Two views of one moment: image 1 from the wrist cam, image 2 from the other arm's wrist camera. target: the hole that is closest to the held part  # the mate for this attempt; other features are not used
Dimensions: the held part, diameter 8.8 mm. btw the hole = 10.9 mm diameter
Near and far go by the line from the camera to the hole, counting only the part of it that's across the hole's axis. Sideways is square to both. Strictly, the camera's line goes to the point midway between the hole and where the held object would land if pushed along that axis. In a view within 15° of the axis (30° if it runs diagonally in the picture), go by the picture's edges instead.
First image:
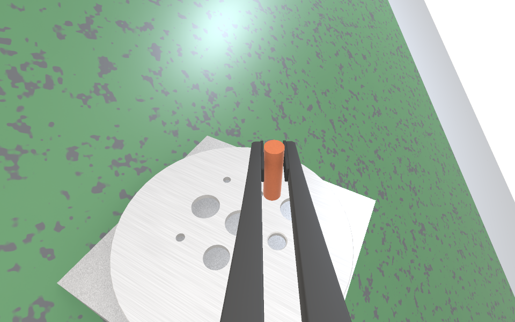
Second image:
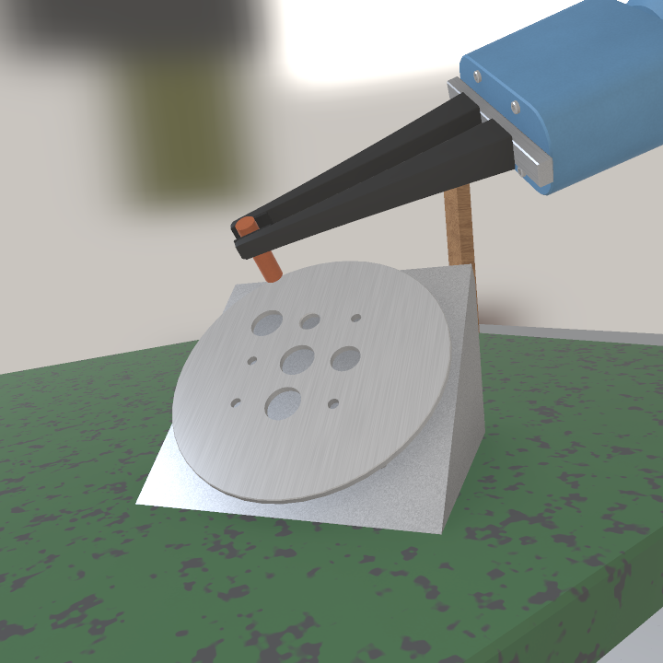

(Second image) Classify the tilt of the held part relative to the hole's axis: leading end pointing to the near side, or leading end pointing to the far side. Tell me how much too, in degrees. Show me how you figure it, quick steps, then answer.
If it were straight, the held part would be seen about 54° from end-on
It's seen about 53° from end-on
Its rear end leans 54 - 53 = 1° to the near side, so its leading end points to the far side
So: 1 deg to the far side

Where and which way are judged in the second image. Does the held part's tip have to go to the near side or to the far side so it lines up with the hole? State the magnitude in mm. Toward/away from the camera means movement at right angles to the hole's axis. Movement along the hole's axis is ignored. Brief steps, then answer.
The second image: leading end at (273, 275), hole at (309, 320)
The first image: leading end at (271, 193), hole at (277, 240)
Let g be the gap along the axis, d the offset away from the second image's camera, and s the offset to the right in the second image
s ≈ -5.0 mm
In the second image it looks 26.2 mm out along the axis: 0.75 g + 0.67 d + 0.01 s = 26.2
In the first image it looks -5.5 mm across the axis (right is positive): 0.96 d + 0.28 s = -5.5
Solving: g = 38.8 mm, d = -4.3 mm
So: 4.3 mm to the far side
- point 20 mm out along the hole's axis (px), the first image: (279, 222)
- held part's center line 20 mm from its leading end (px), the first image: (273, 166)
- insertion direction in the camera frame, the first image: [-0.01, 0.70, 0.71]
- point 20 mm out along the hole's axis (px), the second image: (295, 293)
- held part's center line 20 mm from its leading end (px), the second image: (256, 244)
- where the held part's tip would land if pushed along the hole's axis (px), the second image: (303, 330)
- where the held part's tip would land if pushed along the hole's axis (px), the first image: (268, 233)

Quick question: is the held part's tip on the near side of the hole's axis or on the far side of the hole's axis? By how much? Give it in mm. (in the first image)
3.8 mm to the far side

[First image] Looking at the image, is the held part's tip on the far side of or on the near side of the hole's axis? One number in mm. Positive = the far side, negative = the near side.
3.8
